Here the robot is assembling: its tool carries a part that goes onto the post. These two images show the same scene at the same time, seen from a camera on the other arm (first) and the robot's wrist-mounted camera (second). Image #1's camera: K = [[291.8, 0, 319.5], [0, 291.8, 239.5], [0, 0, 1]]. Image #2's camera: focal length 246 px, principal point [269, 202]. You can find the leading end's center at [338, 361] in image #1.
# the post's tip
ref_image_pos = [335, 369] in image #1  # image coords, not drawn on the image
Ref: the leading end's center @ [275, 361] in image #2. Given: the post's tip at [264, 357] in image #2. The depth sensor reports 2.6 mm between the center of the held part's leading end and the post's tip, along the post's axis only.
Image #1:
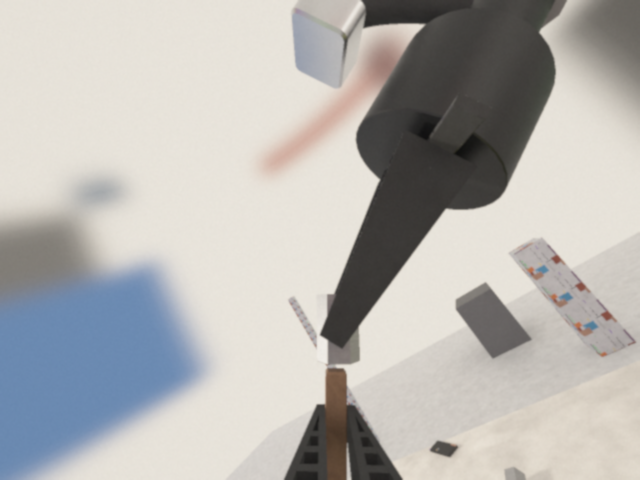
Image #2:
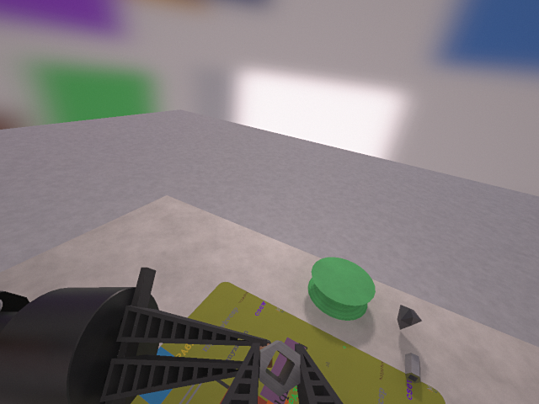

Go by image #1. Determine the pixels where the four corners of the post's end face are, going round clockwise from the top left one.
[327, 367], [343, 368], [345, 372], [327, 371]
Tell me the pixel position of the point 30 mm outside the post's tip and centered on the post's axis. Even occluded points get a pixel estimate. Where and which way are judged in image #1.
[336, 302]
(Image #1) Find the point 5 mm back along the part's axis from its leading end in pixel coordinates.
[338, 350]
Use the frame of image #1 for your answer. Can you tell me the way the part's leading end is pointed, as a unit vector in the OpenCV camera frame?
[0.01, 0.97, -0.22]
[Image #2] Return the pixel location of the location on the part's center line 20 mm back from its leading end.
[278, 365]
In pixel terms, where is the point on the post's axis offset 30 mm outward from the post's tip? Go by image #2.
[264, 363]
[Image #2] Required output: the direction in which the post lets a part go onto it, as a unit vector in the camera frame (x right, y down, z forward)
[-0.02, 0.47, 0.88]
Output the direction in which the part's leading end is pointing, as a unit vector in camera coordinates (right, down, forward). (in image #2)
[-0.05, 0.49, 0.87]
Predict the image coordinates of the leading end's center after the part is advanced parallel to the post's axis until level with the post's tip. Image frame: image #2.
[275, 361]
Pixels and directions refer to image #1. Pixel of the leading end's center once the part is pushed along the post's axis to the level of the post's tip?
[338, 366]
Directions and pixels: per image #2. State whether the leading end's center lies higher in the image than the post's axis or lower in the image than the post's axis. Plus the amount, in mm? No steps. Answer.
1.8 mm lower
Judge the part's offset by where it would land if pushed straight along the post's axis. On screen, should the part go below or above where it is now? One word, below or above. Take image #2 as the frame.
above
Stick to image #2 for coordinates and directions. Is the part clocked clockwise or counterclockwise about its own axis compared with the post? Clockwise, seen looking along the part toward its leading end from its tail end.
Clockwise
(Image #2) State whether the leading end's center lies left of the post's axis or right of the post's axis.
Right
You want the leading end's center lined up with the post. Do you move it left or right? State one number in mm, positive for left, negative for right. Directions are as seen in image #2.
6.2
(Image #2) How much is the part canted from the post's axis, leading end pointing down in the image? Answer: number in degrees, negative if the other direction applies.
2
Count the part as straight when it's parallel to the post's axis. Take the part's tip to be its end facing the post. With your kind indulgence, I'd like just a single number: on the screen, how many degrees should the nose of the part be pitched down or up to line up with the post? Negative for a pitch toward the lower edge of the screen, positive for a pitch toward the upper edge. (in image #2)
+2°
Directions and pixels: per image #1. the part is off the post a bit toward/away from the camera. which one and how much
away, 6.3 mm
